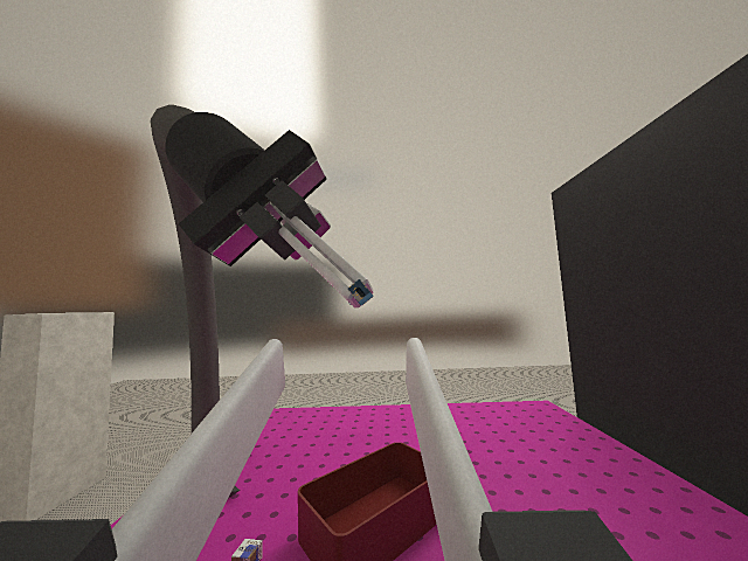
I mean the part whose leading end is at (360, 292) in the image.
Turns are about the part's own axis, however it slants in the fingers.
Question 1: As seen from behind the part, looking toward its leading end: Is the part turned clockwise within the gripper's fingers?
no

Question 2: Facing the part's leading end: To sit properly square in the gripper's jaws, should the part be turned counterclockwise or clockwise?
counterclockwise
